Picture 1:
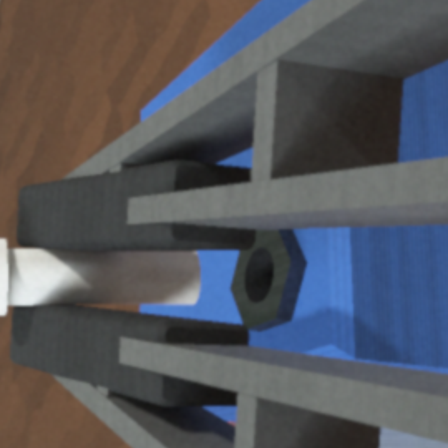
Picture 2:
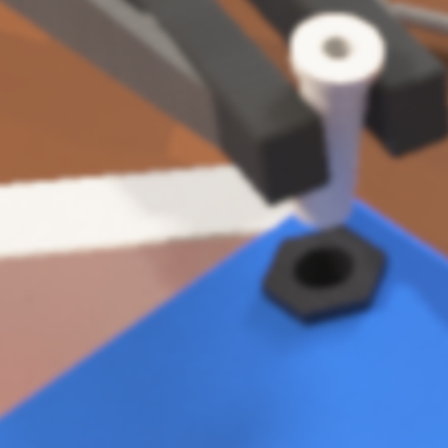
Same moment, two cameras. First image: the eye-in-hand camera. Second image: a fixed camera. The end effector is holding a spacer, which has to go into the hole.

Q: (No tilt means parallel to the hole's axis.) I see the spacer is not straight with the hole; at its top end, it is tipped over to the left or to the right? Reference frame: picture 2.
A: It is tipped to the right.
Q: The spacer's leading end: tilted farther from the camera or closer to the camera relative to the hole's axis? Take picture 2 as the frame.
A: farther
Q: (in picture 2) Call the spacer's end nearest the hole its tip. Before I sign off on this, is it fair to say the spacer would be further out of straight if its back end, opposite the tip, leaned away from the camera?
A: No
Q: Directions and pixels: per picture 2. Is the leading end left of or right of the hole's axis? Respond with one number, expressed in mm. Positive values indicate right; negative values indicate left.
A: 1
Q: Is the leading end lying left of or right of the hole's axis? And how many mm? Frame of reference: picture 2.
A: right, 1 mm
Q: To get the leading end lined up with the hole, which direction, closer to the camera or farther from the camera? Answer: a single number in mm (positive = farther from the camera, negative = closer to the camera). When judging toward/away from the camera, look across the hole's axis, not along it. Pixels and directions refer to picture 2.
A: -1
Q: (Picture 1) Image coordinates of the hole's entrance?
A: (258, 275)
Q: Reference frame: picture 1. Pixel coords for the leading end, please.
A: (193, 276)
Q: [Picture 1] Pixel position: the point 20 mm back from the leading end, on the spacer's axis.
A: (31, 276)
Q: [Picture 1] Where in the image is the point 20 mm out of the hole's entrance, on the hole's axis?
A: (111, 256)
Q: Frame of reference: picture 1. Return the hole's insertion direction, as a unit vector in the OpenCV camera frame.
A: [0.95, 0.10, 0.31]
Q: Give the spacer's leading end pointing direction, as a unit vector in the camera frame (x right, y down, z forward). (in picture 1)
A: [0.99, 0.00, 0.11]
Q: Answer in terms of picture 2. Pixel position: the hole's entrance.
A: (323, 267)
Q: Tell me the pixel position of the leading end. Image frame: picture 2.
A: (322, 203)
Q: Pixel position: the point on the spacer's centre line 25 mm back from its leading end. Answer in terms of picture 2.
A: (337, 49)
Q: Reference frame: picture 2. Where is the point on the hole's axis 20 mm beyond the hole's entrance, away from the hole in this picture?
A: (300, 135)
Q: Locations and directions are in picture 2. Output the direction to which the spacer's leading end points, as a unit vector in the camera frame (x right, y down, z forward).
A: [-0.17, 0.67, 0.72]
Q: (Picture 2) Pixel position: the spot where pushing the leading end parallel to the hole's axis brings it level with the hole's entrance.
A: (332, 262)
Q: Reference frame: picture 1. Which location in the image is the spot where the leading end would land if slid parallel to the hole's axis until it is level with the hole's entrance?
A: (258, 284)
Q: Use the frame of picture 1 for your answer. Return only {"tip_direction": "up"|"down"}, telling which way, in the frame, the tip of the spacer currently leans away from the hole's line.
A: {"tip_direction": "up"}
